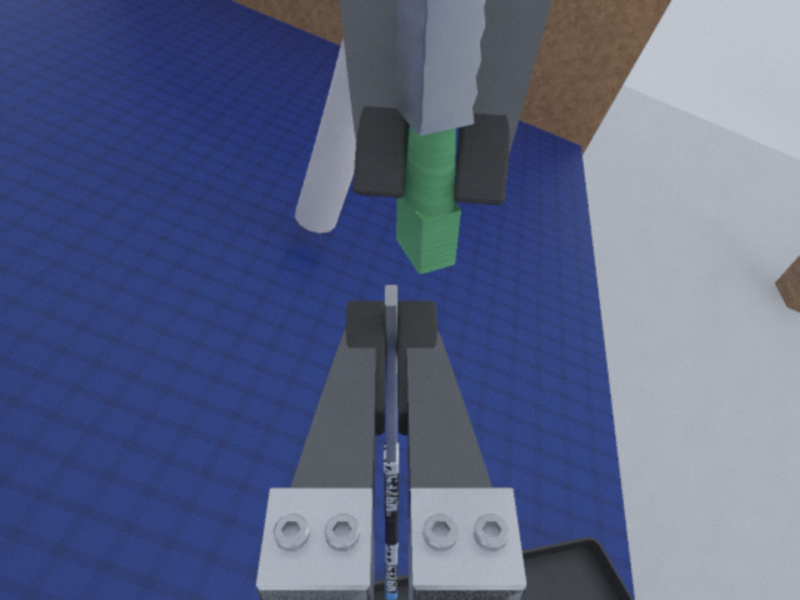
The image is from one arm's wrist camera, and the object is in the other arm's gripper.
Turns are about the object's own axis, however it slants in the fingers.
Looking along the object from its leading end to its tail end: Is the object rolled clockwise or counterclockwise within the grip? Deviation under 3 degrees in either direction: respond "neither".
clockwise
